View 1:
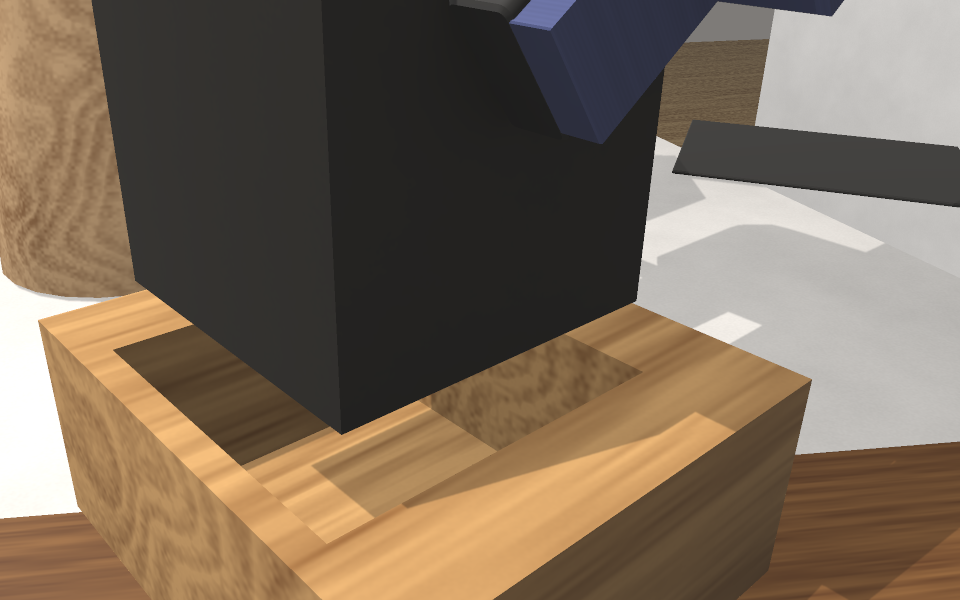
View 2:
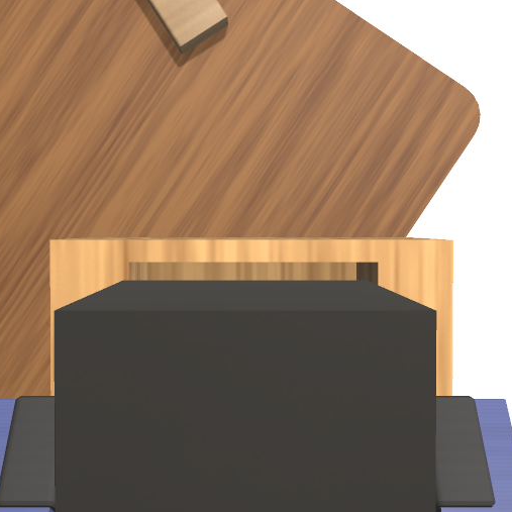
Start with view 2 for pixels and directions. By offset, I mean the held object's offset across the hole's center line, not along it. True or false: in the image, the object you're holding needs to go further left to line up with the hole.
False
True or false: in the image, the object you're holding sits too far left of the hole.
True
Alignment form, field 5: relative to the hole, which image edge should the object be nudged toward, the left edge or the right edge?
Right edge
